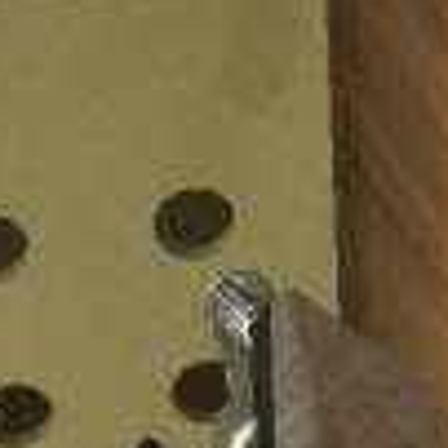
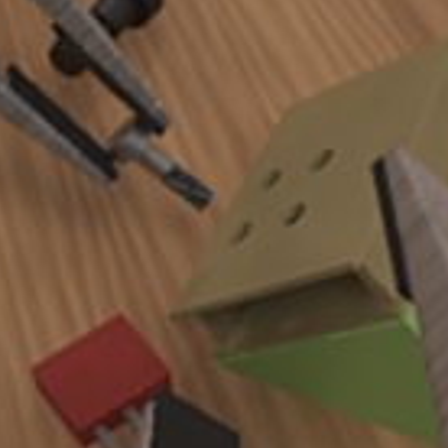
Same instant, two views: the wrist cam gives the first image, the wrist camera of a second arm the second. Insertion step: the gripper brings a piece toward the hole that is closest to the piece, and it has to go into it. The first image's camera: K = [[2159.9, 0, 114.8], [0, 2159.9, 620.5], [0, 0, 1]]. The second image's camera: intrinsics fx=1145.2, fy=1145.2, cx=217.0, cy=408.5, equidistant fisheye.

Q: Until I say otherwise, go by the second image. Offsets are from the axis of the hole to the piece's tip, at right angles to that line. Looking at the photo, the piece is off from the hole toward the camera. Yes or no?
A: No
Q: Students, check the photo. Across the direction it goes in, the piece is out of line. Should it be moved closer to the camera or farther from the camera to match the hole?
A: Closer
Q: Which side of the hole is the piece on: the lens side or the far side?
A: the far side
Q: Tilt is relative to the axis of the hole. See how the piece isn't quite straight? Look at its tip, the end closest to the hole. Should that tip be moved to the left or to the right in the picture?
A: Left
